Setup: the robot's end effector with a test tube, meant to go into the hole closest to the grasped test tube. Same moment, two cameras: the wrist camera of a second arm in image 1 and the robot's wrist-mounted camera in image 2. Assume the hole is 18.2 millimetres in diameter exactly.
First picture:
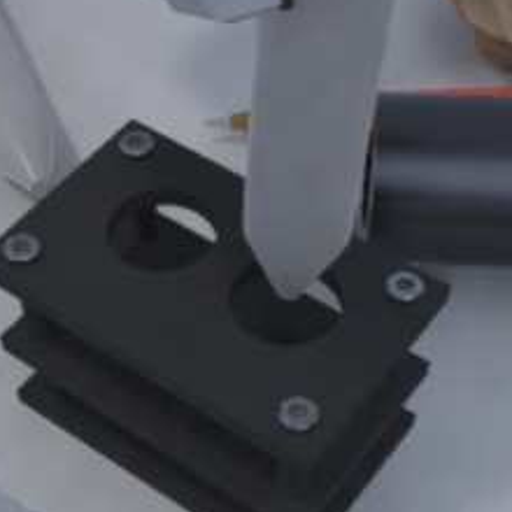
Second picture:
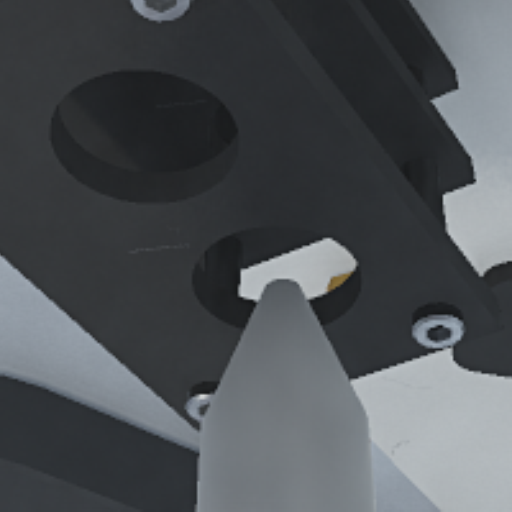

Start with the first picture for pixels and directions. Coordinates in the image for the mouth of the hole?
[286, 299]
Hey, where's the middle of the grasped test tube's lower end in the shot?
[288, 290]
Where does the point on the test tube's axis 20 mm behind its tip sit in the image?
[300, 195]
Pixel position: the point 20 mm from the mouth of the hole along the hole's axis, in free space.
[292, 206]
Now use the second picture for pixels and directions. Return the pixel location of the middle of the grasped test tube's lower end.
[282, 290]
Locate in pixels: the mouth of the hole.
[276, 282]
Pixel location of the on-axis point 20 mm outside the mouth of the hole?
[271, 484]
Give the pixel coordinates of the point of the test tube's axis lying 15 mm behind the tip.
[285, 438]
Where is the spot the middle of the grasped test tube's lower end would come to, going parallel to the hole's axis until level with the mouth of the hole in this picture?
[282, 279]
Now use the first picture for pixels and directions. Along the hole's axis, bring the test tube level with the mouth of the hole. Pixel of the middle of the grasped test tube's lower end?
[288, 295]
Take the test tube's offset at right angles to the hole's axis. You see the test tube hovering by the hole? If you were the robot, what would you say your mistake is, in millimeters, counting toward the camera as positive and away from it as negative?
-0.7 mm
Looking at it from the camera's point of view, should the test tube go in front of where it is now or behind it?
front
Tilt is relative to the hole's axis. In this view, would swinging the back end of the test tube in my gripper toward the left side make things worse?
No
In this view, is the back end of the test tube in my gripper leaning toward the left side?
No
